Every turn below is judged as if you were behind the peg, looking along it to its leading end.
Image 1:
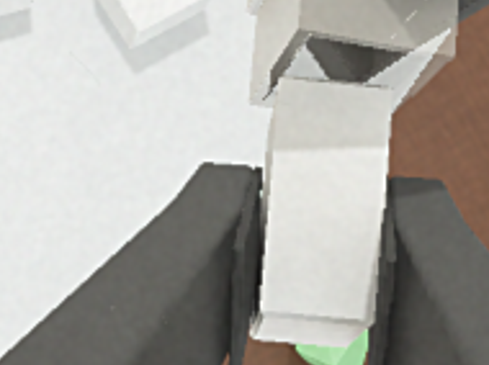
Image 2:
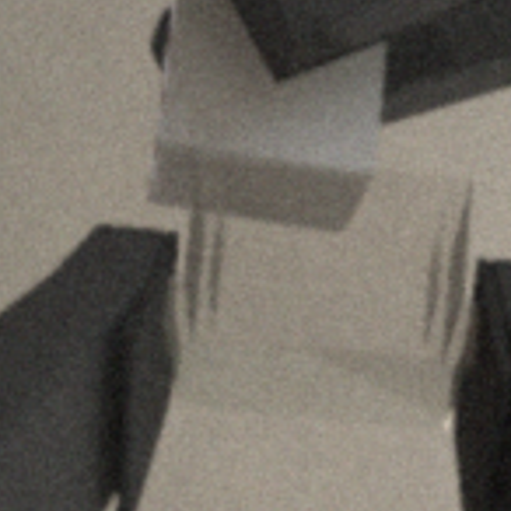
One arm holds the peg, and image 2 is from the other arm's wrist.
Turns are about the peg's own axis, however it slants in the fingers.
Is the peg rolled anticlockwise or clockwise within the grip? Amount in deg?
clockwise, 5°
